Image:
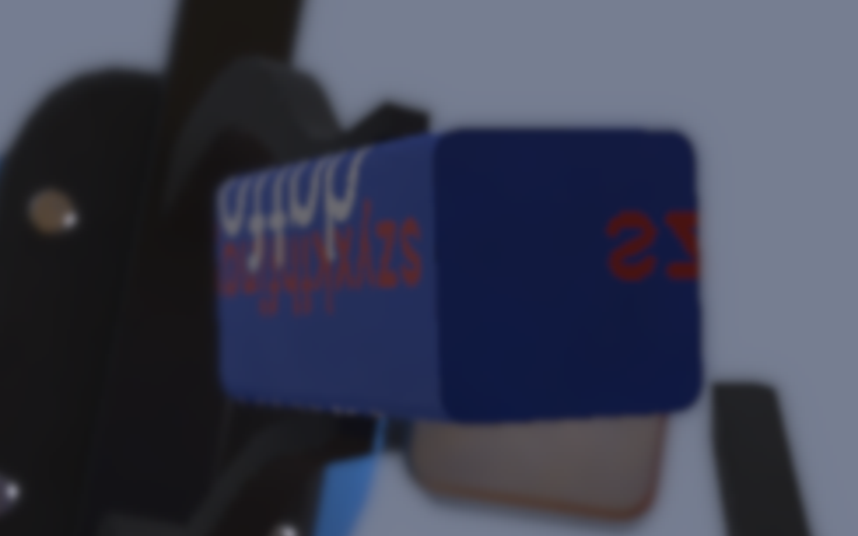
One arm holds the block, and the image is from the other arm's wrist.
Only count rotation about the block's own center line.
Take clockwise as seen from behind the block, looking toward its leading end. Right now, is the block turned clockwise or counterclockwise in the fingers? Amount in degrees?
clockwise, 14°

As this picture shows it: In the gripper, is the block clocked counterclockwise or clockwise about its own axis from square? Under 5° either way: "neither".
counterclockwise

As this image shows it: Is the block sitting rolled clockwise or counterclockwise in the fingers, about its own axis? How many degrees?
counterclockwise, 14°

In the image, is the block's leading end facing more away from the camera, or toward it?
toward

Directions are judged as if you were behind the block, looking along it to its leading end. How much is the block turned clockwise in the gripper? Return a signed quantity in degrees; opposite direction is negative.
14
